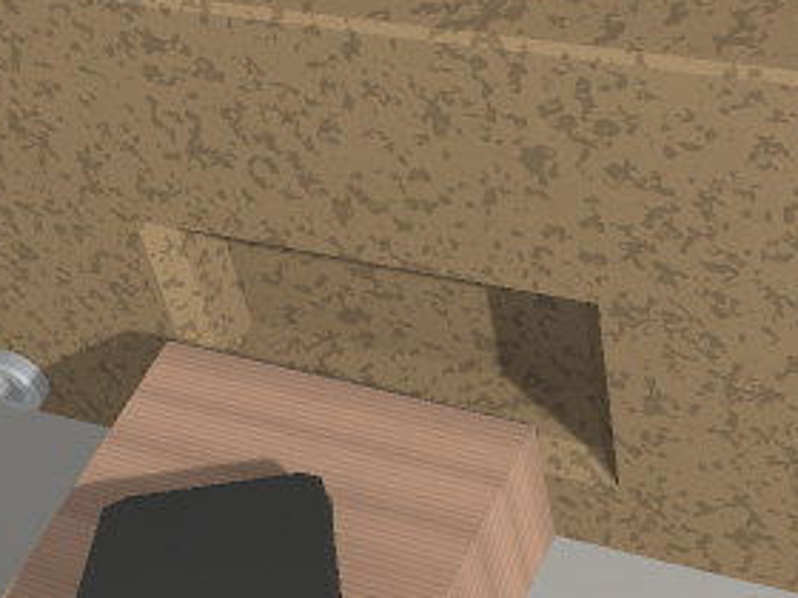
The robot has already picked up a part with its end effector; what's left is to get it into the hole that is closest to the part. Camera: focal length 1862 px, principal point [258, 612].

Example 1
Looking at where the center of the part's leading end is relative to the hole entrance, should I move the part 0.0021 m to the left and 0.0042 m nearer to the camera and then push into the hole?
Not yet. Tilt the part's back end 2° nearer to the camera, pivoting on its leading end. Then make that move, and slide it straight in.
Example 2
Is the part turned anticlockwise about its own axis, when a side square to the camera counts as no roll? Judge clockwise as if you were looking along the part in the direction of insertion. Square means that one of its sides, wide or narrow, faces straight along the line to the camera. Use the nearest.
yes
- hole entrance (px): [376, 354]
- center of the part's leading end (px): [363, 430]
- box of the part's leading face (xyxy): [184, 342, 548, 520]
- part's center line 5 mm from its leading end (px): [336, 478]
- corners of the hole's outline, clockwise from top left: [163, 242], [573, 319], [592, 467], [214, 383]
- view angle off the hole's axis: 55°
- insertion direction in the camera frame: [0.44, -0.77, 0.45]
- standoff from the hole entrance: 0.0039 m
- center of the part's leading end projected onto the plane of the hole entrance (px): [384, 394]
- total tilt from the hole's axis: 2°
